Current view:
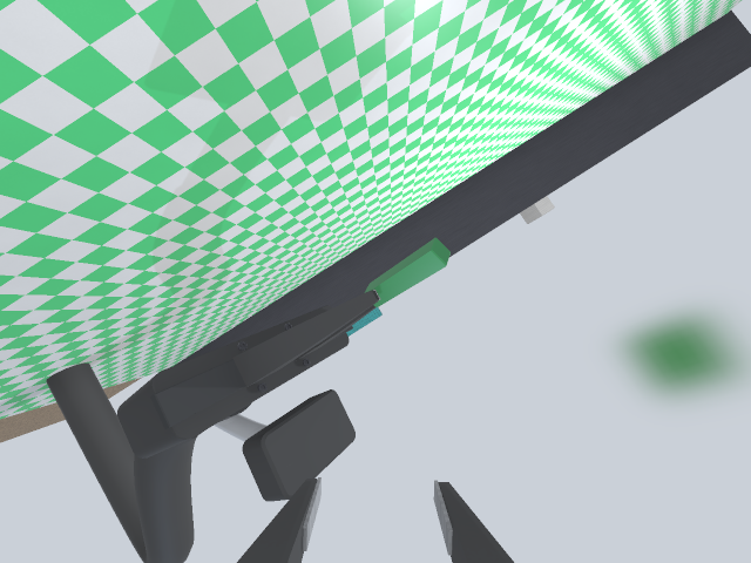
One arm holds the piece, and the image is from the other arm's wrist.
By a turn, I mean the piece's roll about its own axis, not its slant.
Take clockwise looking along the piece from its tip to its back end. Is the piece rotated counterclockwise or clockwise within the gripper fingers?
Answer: counterclockwise

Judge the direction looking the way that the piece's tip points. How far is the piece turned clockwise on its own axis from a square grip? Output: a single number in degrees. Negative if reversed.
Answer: 28
